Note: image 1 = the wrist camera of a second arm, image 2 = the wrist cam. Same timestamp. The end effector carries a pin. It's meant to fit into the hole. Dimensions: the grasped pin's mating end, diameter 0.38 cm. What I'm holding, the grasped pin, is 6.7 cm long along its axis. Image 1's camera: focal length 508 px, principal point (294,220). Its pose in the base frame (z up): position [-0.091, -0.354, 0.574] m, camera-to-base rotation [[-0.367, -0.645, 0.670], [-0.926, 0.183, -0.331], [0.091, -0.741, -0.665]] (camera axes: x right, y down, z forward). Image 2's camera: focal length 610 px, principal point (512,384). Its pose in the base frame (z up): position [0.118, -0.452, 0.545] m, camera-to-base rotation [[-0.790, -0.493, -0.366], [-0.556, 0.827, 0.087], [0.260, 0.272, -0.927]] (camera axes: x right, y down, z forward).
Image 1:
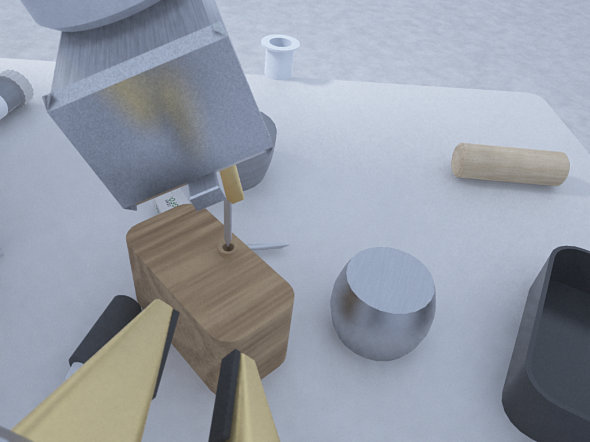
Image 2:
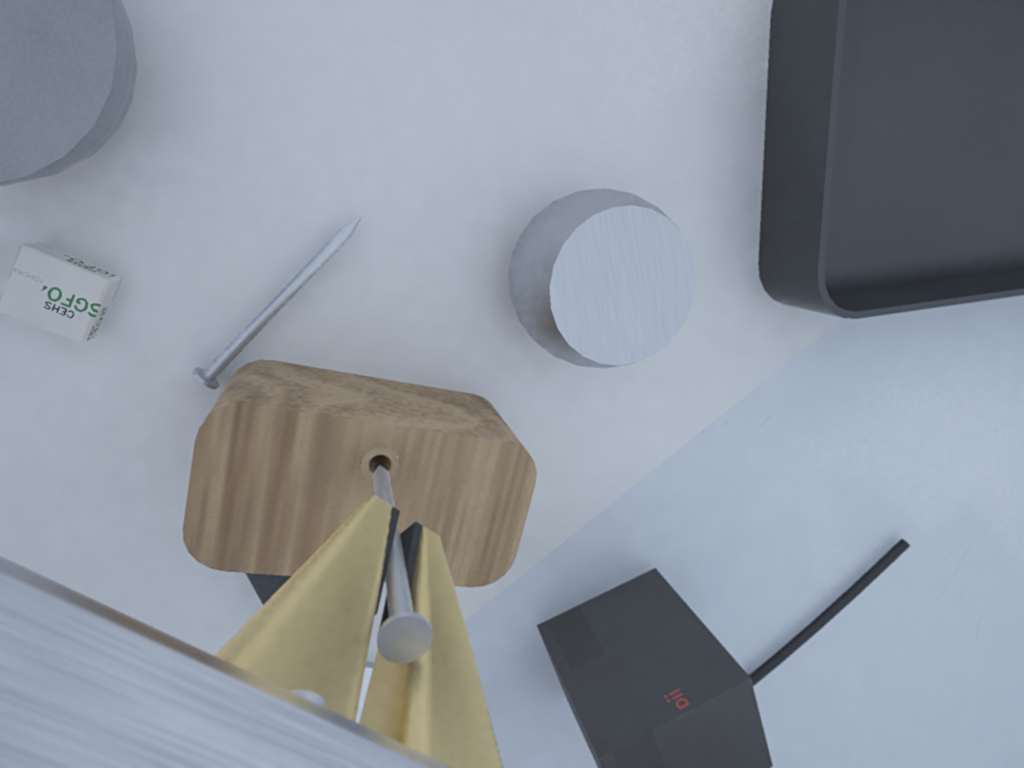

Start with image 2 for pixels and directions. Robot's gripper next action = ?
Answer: It's lined up and straight, so push it straight in.
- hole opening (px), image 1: (228,246)
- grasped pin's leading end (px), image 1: (227,246)
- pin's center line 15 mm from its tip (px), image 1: (227,223)
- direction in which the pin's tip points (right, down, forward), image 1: [-0.09, 0.74, 0.66]
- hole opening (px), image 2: (380,465)
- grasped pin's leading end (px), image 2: (379,466)
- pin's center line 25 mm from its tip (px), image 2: (386,512)
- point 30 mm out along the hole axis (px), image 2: (388,522)
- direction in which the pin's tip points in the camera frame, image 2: [-0.26, -0.27, 0.93]
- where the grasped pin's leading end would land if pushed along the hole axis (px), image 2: (379,466)
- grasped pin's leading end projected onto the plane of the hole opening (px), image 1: (227,246)
